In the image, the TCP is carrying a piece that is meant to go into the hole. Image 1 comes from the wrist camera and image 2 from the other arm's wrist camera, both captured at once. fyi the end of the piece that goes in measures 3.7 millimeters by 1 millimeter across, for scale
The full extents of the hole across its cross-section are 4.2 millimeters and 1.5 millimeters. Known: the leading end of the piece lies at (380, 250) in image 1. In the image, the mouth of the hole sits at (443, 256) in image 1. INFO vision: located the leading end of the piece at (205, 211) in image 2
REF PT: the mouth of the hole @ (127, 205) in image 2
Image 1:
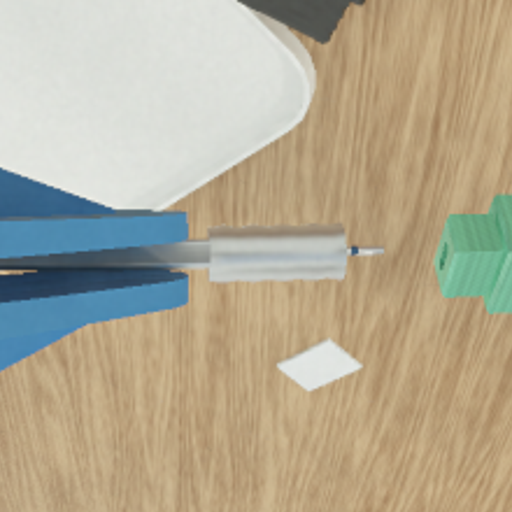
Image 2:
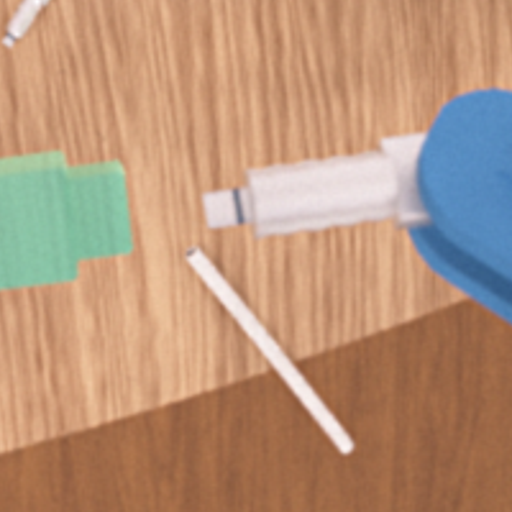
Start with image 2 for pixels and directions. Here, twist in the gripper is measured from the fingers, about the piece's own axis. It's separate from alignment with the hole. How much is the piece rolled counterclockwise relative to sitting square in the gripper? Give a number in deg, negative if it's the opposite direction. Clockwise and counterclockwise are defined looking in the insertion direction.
7.5

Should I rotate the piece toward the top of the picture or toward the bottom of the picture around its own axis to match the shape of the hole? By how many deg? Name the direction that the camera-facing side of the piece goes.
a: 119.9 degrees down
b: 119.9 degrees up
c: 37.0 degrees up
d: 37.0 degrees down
d

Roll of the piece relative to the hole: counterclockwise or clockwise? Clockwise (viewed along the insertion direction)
clockwise

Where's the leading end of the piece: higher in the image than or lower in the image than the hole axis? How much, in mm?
lower, 2 mm

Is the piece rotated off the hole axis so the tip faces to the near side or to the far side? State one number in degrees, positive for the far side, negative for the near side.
0.0
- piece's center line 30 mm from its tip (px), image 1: (106, 256)
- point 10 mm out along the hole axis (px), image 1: (357, 259)
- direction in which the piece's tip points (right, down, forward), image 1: [1.00, -0.02, -0.02]
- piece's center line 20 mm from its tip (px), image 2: (397, 182)
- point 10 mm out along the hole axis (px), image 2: (227, 192)
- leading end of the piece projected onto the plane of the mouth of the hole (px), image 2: (129, 221)
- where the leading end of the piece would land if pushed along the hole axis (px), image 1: (446, 248)
